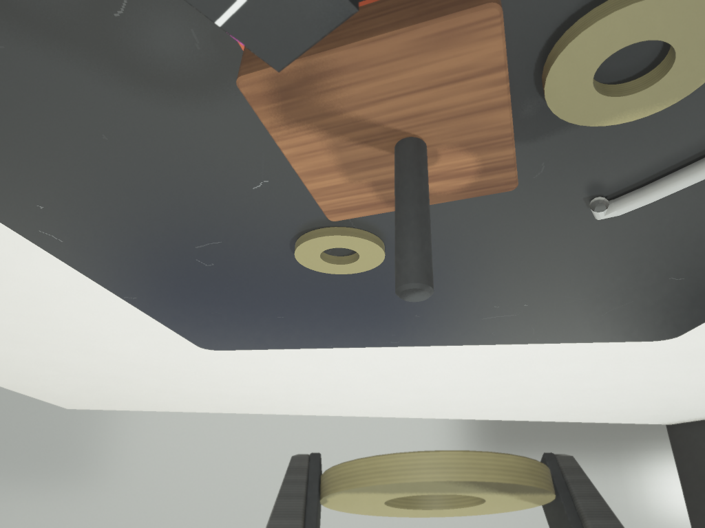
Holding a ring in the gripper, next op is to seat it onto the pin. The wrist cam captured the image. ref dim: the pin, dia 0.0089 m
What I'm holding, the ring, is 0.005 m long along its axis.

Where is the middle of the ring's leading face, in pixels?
[432, 476]
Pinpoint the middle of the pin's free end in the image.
[414, 295]
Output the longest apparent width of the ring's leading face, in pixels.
228 px
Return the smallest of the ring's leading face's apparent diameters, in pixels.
45 px
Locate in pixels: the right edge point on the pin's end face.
[430, 295]
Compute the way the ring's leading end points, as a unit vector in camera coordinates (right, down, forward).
[0.00, -0.83, 0.56]
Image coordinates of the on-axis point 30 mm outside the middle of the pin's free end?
[418, 431]
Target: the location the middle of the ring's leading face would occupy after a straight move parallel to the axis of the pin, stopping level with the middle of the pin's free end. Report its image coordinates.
[425, 298]
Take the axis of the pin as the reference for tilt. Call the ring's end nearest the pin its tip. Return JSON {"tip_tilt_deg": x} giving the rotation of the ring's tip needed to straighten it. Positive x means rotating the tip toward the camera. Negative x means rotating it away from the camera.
{"tip_tilt_deg": 4}
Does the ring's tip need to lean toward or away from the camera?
It needs to lean toward the camera.
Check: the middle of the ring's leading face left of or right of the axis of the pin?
Right
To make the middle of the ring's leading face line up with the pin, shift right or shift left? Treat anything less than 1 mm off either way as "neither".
Left
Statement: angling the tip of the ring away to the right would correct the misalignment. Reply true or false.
true
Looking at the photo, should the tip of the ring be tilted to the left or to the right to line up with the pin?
To the right.
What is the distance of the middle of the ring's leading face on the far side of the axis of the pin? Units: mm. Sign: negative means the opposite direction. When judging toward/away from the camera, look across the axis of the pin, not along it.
+2.0
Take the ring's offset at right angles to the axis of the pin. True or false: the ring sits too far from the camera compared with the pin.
True
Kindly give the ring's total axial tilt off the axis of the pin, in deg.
5°
